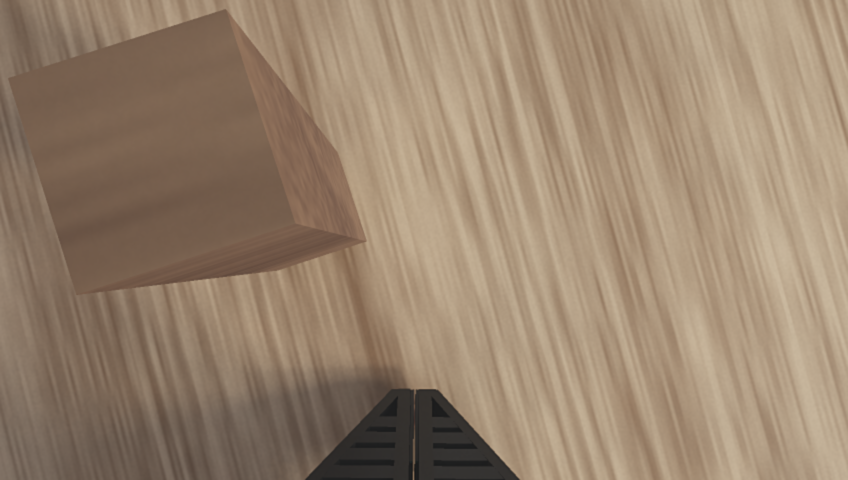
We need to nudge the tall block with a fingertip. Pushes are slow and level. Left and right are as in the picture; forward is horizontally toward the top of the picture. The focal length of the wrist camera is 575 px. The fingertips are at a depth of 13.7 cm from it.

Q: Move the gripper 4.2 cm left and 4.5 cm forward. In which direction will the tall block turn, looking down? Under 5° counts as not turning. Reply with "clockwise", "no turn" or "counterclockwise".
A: clockwise

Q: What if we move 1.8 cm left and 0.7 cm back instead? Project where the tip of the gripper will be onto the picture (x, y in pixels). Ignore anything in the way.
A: (337, 439)
